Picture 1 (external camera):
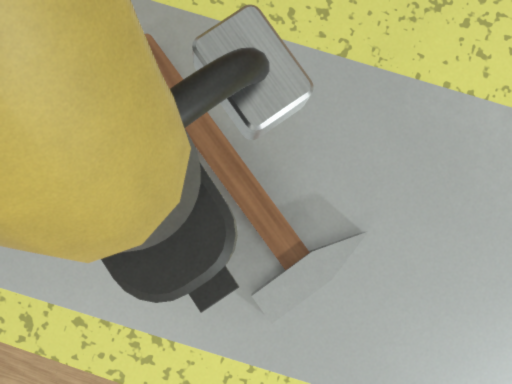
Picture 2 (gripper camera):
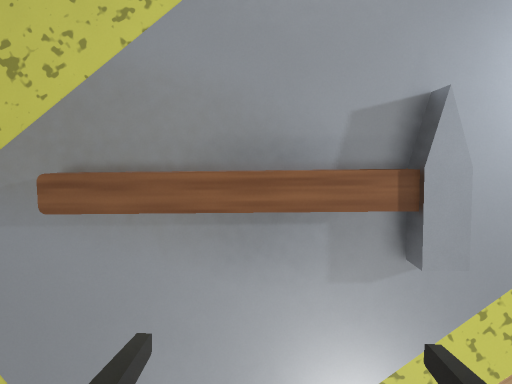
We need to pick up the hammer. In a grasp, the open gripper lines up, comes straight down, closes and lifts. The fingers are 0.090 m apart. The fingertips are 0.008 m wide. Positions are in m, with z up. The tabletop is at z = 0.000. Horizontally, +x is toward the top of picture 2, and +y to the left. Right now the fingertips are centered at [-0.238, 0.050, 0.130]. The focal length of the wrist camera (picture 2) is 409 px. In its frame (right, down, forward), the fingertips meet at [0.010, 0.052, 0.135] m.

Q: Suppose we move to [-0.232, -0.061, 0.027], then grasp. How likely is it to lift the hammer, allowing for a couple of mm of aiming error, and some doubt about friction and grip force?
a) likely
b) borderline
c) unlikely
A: b

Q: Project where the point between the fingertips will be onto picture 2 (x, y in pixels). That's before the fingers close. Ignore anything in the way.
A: [469, 256]

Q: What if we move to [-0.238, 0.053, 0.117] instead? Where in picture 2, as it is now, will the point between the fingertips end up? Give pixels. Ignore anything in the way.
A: [278, 331]

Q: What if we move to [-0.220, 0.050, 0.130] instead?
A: [287, 295]

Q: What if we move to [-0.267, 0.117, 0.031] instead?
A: [161, 316]
